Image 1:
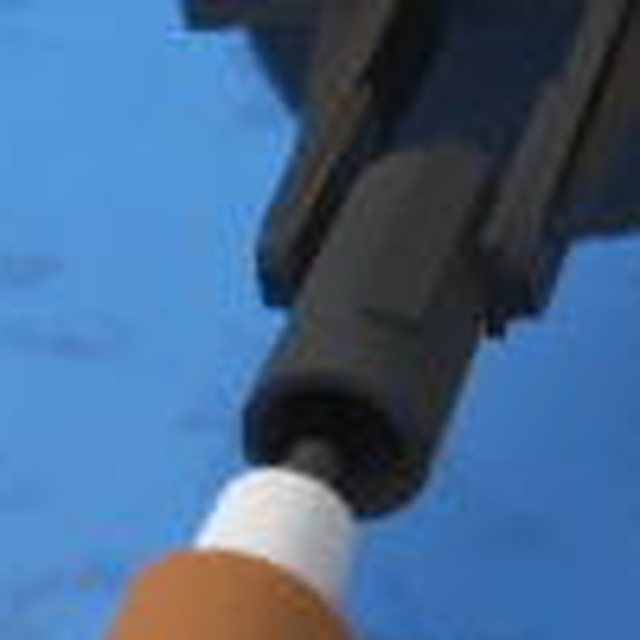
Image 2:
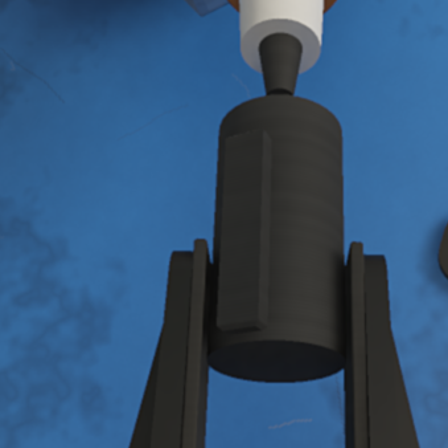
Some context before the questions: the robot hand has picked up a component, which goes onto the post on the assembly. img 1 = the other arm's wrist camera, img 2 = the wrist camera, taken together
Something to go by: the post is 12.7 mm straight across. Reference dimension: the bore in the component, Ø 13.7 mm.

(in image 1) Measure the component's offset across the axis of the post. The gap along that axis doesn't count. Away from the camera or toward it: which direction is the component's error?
Away from the camera.
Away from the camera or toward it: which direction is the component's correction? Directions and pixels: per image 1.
Toward the camera.
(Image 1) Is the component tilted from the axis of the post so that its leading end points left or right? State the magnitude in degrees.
0°
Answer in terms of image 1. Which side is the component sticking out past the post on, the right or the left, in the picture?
right
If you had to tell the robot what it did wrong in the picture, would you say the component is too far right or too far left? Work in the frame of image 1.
I'd say it's too far right.
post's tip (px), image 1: (316, 458)
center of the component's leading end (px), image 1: (332, 449)
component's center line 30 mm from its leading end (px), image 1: (419, 250)
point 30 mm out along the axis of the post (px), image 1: (407, 253)
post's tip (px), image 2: (279, 97)
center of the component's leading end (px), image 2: (280, 134)
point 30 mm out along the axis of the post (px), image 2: (276, 297)
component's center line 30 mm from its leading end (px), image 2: (277, 336)
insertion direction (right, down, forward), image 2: [0.01, -0.95, 0.33]
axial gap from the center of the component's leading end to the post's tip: 4 mm
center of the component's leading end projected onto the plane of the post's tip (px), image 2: (280, 109)
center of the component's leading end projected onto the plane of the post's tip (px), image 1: (318, 481)
